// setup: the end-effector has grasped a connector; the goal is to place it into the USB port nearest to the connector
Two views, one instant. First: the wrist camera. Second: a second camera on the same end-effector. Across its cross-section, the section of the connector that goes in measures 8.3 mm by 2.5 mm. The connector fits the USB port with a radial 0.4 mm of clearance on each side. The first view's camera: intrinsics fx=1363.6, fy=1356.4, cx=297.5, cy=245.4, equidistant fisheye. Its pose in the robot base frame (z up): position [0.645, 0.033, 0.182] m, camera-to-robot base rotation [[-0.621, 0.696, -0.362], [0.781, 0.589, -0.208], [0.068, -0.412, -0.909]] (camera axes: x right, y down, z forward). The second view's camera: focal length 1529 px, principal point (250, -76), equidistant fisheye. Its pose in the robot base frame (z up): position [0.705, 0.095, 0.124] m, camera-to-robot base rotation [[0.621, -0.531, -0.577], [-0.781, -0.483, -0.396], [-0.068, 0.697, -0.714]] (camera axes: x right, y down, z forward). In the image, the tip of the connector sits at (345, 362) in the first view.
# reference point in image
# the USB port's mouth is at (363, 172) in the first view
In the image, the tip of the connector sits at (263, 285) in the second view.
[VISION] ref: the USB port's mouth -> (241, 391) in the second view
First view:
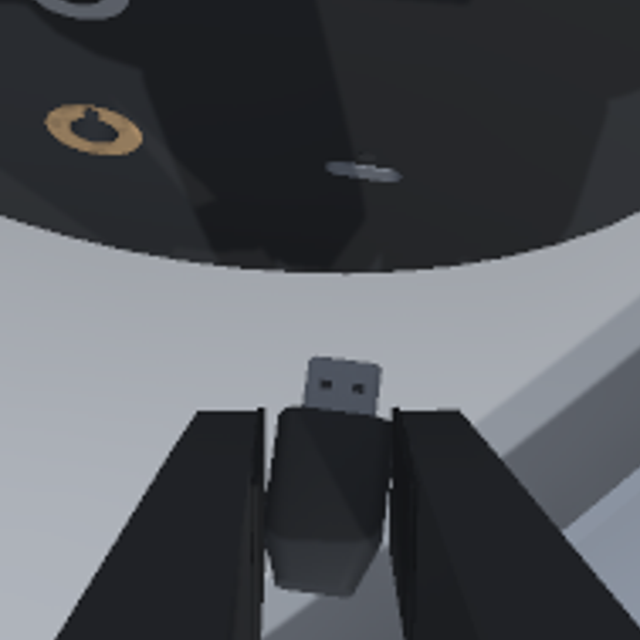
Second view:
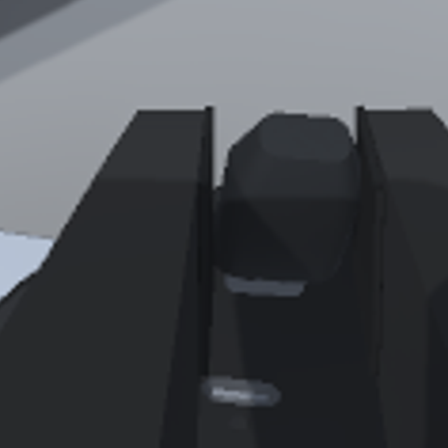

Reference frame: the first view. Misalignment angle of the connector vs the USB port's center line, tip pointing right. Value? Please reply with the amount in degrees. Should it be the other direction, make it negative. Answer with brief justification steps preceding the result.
Tip at (345, 362)
20 mm back along its center line: (321, 534)
If it were straight, that would be at (321, 534)
The difference has a component of 0.0 px left
At about 9.29 px/mm, that's 0.0 / 9.29 = 0.0 mm
Its back end leans asin(0.0 / 20) = 0° that way
So: 0
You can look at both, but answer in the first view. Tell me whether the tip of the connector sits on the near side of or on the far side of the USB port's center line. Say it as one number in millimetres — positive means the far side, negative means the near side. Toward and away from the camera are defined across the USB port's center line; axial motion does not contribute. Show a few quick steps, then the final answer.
The first view: tip at (345, 362), USB port at (363, 172)
The second view: tip at (263, 285), USB port at (241, 391)
Let g be the gap along the axis, d the offset away from the first view's camera, and s the offset to the right in the first view
s ≈ 0.9 mm
In the first view it looks 21.6 mm out along the axis: 0.88 g + 0.47 d = 21.6
In the second view it looks 11.5 mm out along the axis: 0.48 g + 0.85 d - 0.2 s = 11.5
Solving: g = 24.6 mm, d = -0.2 mm
So: -0.2
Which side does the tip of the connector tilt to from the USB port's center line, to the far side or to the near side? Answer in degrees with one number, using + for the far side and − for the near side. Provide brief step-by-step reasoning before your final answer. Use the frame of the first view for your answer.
If it were straight, the connector would be seen about 70° from end-on
It's seen about 70° from end-on
Its back end leans 70 - 70 = 0°
So: 0
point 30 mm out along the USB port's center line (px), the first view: (331, 407)
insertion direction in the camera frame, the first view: [0.14, -0.90, 0.42]
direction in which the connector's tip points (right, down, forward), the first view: [0.14, -0.90, 0.42]
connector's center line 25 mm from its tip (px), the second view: (303, 144)
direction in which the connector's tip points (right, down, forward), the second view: [-0.14, 0.70, 0.70]
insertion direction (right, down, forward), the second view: [-0.14, 0.70, 0.70]
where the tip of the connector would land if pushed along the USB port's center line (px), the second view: (233, 392)
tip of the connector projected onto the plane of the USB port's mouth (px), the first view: (371, 172)
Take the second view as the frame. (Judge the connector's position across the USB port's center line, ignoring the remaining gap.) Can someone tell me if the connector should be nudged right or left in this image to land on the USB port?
It should be nudged right.
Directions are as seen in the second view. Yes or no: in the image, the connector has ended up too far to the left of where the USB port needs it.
Yes
